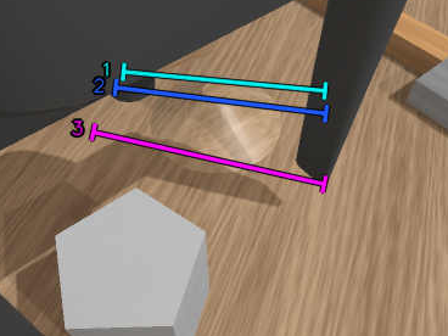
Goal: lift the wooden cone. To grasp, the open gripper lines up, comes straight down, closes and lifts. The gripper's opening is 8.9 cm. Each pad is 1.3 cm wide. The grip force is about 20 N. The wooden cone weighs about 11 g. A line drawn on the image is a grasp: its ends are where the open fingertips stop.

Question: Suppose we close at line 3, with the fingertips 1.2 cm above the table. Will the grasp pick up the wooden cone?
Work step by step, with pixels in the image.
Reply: Open fingertips: (93, 132) and (324, 184)
Way in: clear.
Between the pads: nothing. They close 0.8 cm short of it.
Answer: No.
